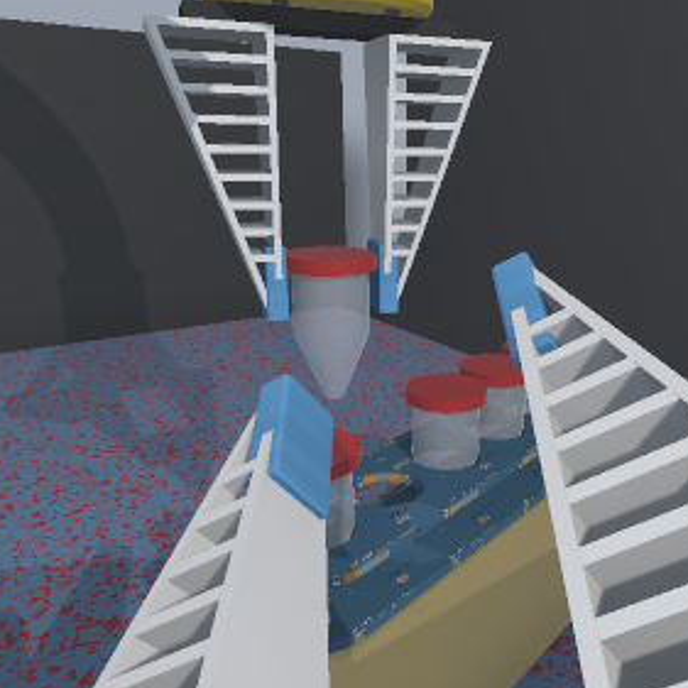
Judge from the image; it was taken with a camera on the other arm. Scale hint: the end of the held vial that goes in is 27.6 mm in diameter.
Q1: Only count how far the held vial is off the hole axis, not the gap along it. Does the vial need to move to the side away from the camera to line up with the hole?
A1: No

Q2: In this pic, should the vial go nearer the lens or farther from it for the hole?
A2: Nearer

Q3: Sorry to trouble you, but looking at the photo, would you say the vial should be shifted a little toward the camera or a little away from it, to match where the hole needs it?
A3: toward

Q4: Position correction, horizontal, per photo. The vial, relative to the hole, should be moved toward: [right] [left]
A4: Right

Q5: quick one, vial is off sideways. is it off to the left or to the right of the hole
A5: to the left

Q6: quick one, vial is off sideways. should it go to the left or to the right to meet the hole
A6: to the right
